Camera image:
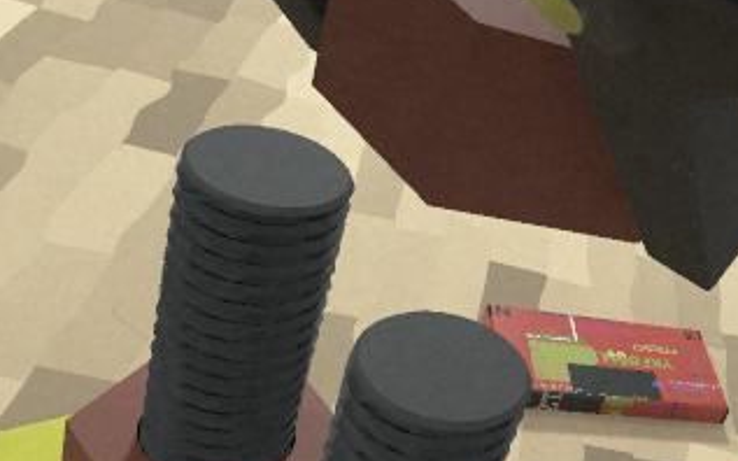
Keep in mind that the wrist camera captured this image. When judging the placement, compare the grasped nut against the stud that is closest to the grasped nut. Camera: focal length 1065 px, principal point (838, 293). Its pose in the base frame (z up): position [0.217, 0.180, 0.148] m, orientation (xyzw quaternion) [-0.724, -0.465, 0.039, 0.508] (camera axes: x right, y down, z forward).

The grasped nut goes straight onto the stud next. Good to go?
Yes. It's lined up and straight, so guide it straight on.
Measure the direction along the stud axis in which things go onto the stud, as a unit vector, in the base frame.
[0.00, 0.00, -1.00]
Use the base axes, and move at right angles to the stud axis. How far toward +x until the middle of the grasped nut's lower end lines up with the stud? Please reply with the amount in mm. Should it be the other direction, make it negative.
0.0
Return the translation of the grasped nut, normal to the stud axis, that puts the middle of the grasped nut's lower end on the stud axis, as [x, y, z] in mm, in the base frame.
[0.0, 0.1, 0.0]
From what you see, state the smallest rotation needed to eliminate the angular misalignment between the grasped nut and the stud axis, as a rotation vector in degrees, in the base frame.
[0, 0, 0]
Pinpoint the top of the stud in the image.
(446, 363)
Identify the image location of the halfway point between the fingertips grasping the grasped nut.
(545, 108)
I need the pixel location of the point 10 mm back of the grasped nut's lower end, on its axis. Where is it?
(548, 43)
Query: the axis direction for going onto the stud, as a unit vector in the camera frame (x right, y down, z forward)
[-0.42, 0.77, 0.48]
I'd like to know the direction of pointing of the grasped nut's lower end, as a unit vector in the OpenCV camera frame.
[-0.41, 0.77, 0.48]
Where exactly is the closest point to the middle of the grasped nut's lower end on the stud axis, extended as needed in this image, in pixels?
(520, 134)
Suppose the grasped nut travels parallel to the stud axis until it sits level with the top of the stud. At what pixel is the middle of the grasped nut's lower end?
(445, 363)
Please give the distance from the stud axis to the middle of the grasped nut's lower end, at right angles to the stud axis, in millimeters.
0.1 mm
